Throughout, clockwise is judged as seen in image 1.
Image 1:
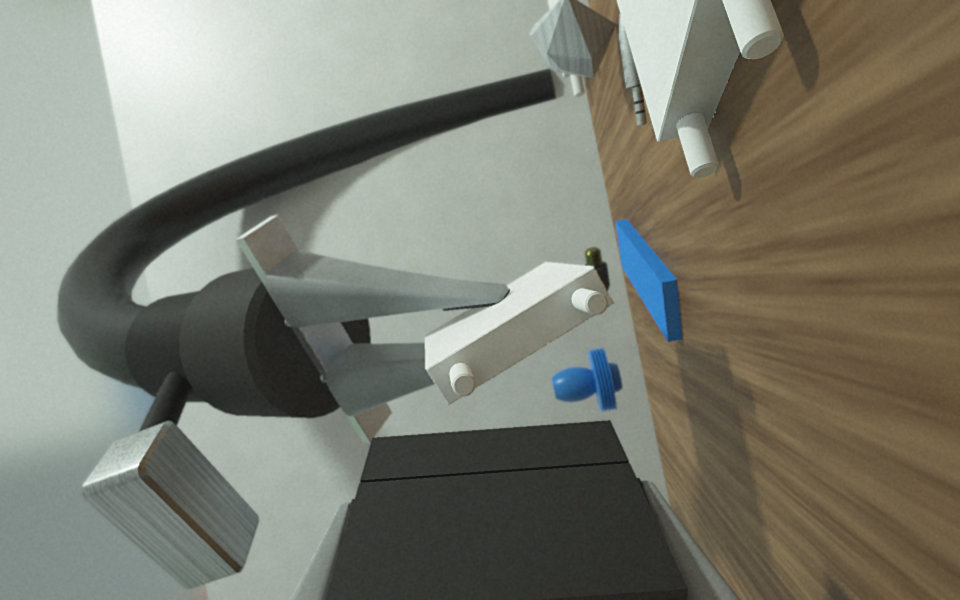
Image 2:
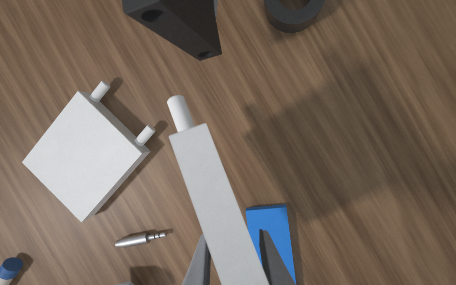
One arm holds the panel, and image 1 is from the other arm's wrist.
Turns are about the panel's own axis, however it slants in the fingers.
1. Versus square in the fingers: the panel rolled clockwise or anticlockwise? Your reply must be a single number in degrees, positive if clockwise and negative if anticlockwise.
-6
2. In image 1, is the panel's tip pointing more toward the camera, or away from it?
Toward
